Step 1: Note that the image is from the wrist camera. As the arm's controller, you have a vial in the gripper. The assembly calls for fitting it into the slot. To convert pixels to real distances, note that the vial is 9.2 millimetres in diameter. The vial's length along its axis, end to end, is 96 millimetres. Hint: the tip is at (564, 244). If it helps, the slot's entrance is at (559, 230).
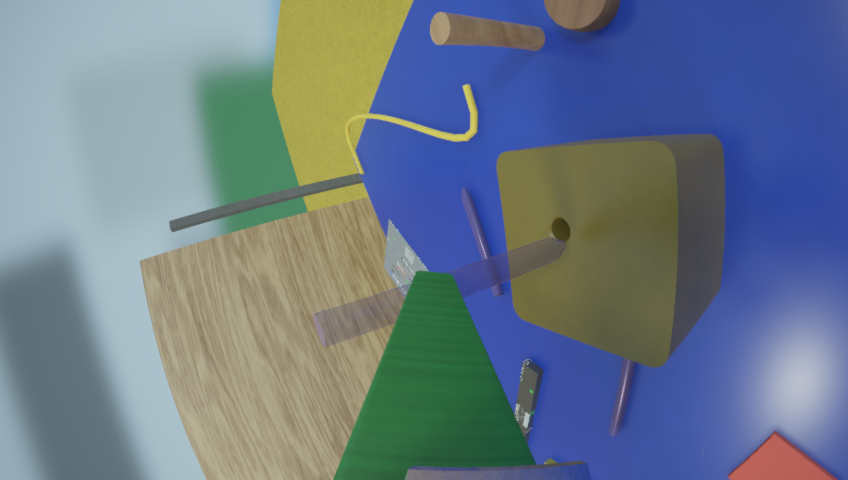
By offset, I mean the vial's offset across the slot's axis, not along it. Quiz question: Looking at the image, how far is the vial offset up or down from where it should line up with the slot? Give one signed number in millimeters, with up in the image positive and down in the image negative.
-6.0 mm
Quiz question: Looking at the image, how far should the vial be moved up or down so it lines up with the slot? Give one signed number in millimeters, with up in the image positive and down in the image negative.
+6.0 mm
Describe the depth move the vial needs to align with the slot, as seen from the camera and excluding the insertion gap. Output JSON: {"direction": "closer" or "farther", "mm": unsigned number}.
{"direction": "farther", "mm": 5.6}
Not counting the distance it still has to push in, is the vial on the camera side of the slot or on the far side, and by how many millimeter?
On the camera side, 5.6 mm.
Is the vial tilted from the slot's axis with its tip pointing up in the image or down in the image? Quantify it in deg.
2 degrees down
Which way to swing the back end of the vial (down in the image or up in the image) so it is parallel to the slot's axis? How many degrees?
2 degrees down
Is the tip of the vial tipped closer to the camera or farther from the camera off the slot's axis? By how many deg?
1 degree farther
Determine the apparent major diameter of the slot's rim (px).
24
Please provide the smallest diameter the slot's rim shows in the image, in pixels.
18
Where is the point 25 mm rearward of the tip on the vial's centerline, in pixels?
(520, 261)
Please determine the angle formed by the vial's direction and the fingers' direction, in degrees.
58
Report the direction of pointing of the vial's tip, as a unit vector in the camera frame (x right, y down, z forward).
[0.84, -0.23, 0.49]
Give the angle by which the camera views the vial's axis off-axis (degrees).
41
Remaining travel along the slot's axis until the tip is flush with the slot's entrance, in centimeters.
0.65 cm
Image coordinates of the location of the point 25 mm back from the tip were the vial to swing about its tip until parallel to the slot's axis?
(520, 263)
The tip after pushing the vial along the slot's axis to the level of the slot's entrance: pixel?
(574, 240)
